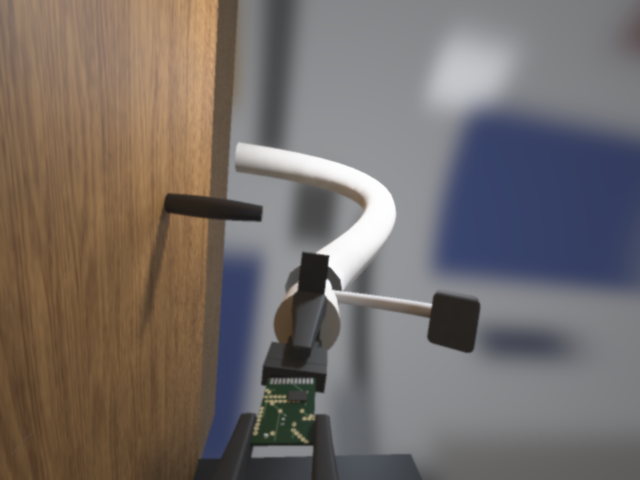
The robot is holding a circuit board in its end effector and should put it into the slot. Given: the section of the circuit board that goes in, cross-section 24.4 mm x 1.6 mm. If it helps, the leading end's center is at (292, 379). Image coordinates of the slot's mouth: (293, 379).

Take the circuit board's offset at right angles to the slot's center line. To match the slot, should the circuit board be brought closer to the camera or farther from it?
Farther

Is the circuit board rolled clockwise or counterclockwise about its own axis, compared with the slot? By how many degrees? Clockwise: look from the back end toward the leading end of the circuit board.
6.8° counterclockwise

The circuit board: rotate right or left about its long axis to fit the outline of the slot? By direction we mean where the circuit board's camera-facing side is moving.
Right

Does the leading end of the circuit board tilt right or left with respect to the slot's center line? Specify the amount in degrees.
1.8° left

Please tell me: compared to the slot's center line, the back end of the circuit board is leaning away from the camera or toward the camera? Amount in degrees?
0.7° away
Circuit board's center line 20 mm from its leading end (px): (287, 411)
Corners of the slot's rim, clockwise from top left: (270, 374), (317, 380), (316, 384), (270, 378)
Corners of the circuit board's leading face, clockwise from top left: (268, 378), (315, 378), (315, 380), (268, 380)
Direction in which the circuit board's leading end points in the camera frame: [-0.01, -0.23, 0.97]
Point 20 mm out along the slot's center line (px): (288, 408)
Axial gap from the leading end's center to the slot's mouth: 7.5 mm
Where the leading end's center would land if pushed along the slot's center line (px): (293, 370)
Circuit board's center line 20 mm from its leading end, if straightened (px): (285, 410)
